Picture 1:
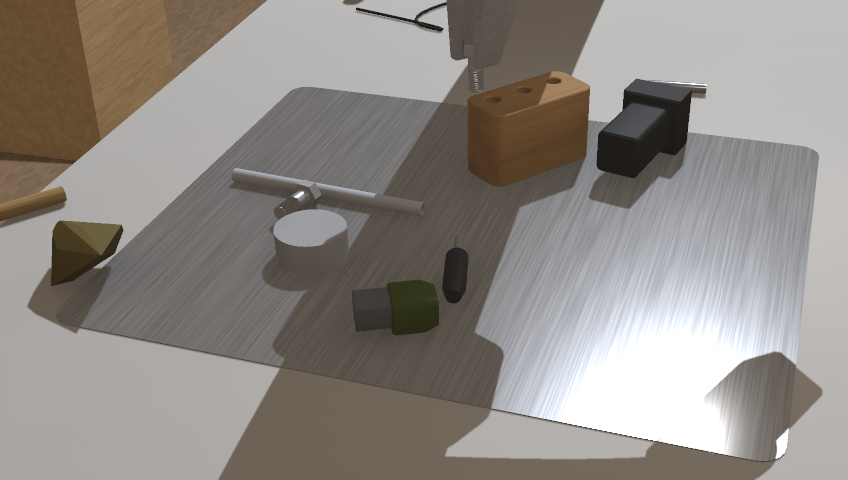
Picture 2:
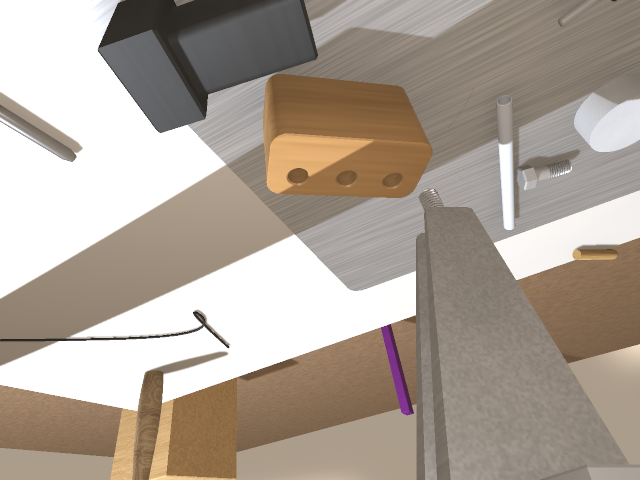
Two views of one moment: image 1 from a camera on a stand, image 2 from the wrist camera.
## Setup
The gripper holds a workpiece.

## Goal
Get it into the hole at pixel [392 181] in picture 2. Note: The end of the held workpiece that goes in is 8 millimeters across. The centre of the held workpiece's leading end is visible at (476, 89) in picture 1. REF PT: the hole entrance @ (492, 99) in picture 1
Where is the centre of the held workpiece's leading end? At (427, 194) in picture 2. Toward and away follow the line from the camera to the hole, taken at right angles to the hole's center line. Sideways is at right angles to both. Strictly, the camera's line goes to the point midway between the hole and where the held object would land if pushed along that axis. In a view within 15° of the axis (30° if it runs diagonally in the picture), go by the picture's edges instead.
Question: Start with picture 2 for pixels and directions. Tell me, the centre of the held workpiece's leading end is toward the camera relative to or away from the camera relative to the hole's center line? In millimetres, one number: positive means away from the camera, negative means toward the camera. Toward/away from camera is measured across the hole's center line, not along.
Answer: 6
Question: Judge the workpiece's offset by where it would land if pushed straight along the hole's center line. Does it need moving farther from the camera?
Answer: No.
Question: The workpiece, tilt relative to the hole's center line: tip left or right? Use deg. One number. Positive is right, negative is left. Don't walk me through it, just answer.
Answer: -2
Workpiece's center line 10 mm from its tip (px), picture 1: (475, 71)
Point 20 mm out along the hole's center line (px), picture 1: (493, 63)
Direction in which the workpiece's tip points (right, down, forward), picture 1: [0.03, 0.84, 0.55]
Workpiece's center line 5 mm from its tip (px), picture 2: (431, 203)
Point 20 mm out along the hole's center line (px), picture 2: (405, 216)
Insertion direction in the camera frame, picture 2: [-0.13, -0.79, 0.60]
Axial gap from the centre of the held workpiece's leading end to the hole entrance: 9 mm
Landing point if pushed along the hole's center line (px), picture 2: (421, 179)
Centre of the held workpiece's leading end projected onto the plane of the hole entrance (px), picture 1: (476, 106)
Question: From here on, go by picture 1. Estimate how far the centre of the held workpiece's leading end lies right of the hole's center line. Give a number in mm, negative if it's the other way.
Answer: -9
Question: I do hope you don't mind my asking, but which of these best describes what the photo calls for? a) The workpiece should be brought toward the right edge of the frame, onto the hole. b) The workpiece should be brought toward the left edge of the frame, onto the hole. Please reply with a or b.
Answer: a
